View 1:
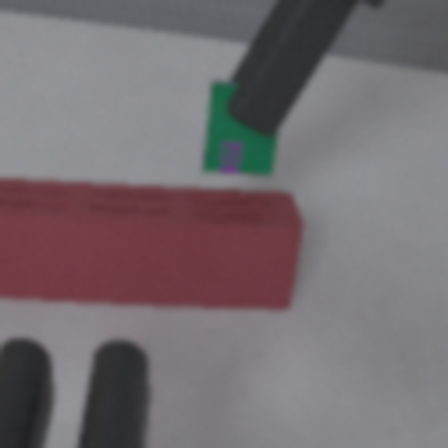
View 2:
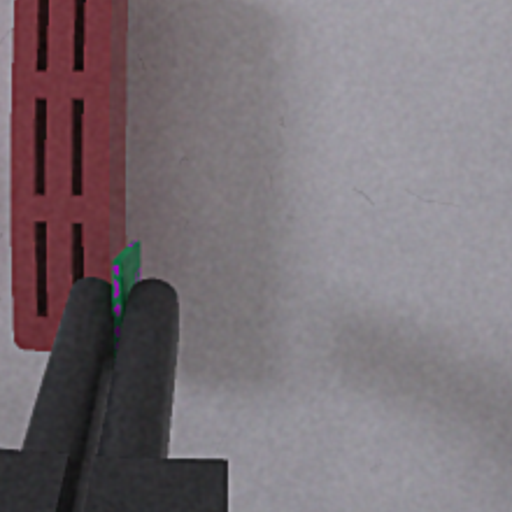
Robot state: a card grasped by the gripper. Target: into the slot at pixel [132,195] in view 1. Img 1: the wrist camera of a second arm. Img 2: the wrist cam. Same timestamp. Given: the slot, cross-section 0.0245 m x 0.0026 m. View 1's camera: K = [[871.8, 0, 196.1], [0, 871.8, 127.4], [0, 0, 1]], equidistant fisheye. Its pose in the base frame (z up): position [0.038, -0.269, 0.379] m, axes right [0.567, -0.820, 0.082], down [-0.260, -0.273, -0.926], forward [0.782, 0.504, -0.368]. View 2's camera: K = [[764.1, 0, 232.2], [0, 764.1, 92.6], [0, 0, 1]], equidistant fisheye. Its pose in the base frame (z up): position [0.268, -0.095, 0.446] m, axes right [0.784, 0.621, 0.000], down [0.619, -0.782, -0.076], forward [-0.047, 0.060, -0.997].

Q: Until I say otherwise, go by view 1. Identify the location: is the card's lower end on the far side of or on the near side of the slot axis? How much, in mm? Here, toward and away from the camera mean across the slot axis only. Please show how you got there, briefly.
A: Leading end at (237, 173), slot at (132, 195)
Gap along the axis ≈ 2.5 mm
Pushed straight in, it lands at (236, 180)
Its miss has a component of 24.2 px to the far side
Scale that way ≈ 1.31 px/mm
Offset = 24.2 / 1.31 = 18.5 mm
So: Far side, 18.5 mm
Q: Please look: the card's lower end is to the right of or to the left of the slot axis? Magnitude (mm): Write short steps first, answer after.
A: Leading end at (237, 173), slot at (132, 195)
Gap along the axis ≈ 2.5 mm
Pushed straight in, it lands at (236, 180)
Its miss has a component of 102.4 px right
Scale that way ≈ 3.05 px/mm
Offset = 102.4 / 3.05 = 33.6 mm
So: Right, 33.6 mm
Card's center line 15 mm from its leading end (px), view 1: (242, 132)
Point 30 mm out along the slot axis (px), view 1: (137, 107)
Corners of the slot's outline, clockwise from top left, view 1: (94, 191), (170, 195), (170, 199), (93, 195)
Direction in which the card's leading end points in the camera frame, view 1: [-0.10, 0.93, 0.36]
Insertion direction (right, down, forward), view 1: [-0.08, 0.93, 0.37]
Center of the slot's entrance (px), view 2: (77, 147)
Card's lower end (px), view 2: (136, 288)
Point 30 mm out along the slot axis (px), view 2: (49, 146)
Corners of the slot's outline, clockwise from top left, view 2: (72, 98), (83, 98), (82, 195), (72, 195)
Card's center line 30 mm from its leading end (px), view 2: (119, 315)
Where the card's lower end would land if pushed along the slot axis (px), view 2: (138, 286)
